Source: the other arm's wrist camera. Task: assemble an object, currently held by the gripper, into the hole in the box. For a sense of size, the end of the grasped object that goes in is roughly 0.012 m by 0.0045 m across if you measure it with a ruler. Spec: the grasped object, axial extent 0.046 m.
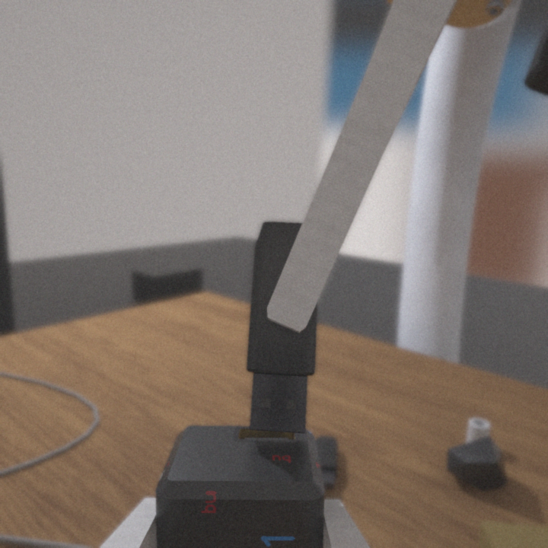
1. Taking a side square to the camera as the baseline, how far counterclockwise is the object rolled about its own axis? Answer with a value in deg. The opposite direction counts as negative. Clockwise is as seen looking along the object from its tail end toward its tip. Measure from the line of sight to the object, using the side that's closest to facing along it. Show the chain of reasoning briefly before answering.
Across its tip, its midline runs from (249, 429) to (305, 432)
Square to the camera, that would run from (249, 429) to (305, 432)
So it's rolled about 0°
=> 0

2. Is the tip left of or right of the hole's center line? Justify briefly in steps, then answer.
Tip at (277, 430), hole at (266, 434)
Gap along the axis ≈ 2.4 mm
Pushed straight in, it lands at (277, 441)
Its miss has a component of 10.7 px right
Scale that way ≈ 4.56 px/mm
Offset = 10.7 / 4.56 = 2.3 mm
=> right

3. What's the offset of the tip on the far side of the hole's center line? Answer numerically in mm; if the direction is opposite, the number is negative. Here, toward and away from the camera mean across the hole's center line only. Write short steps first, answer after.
Tip at (277, 430), hole at (266, 434)
Gap along the axis ≈ 2.4 mm
Pushed straight in, it lands at (277, 441)
Its miss has a component of 6.8 px towards the camera
Scale that way ≈ 2.23 px/mm
Offset = 6.8 / 2.23 = 3.0 mm
=> -3.0

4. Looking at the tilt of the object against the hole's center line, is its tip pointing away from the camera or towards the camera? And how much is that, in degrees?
towards, 21 deg

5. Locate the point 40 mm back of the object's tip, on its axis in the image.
(286, 251)

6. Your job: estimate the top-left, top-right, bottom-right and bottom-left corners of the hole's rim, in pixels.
(239, 428), (293, 429), (294, 439), (238, 439)

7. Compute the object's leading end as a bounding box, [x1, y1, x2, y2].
[249, 428, 305, 433]

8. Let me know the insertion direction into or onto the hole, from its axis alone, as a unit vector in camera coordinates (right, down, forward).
[-0.01, 0.99, 0.15]

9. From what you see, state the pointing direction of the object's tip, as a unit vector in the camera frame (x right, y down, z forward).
[-0.06, 0.97, -0.22]
